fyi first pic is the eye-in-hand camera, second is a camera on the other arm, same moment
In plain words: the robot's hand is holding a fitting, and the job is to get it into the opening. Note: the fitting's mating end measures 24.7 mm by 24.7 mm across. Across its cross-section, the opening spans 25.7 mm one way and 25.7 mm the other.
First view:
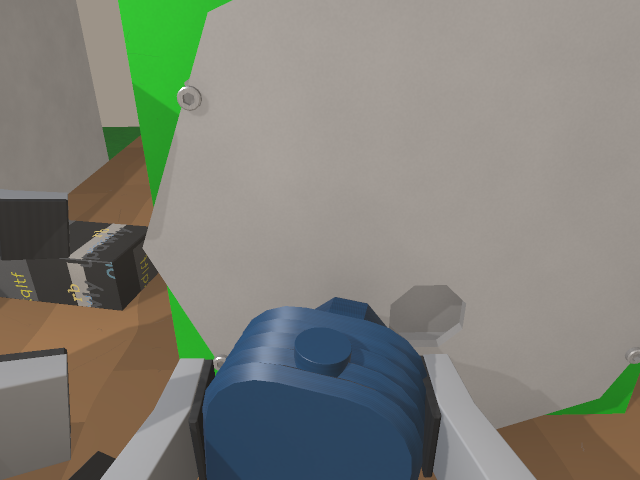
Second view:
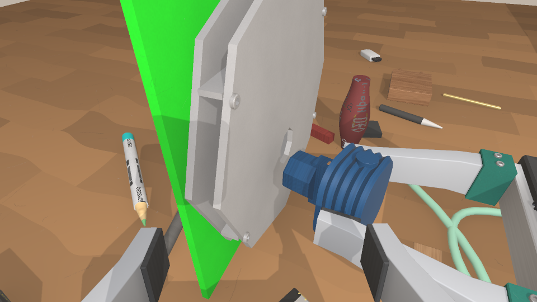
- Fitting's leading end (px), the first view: (347, 331)
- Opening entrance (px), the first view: (427, 317)
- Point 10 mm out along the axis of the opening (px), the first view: (433, 335)
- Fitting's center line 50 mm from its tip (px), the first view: (305, 462)
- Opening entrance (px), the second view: (286, 145)
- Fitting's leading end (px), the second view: (293, 169)
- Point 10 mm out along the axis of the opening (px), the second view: (299, 149)
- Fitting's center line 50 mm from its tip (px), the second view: (367, 202)
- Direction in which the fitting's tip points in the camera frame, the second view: [-0.80, -0.34, 0.49]
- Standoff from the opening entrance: 14 mm
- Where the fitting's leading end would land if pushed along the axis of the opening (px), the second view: (272, 163)
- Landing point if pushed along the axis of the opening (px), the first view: (344, 305)

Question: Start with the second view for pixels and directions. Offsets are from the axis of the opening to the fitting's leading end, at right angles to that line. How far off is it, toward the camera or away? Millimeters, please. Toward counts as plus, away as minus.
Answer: +25 mm

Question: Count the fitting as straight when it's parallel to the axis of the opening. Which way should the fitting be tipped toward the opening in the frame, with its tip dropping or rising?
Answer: dropping

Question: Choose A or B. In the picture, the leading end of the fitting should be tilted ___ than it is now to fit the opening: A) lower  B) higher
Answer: A

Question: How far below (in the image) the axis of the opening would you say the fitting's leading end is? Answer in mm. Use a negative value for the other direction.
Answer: 14

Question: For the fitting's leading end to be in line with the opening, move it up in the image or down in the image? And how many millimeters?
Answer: Up, 14 mm

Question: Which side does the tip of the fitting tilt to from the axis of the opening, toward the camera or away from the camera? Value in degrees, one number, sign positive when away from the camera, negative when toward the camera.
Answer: 12
